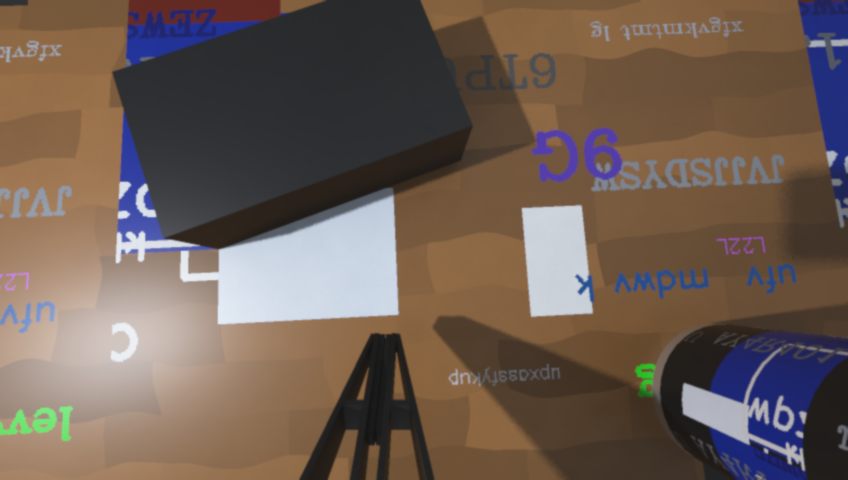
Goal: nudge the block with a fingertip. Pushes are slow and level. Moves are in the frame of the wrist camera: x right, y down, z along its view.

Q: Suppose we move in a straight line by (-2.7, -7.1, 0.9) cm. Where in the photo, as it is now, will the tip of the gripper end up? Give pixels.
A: (310, 128)

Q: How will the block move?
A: It slides along with almost no turn.
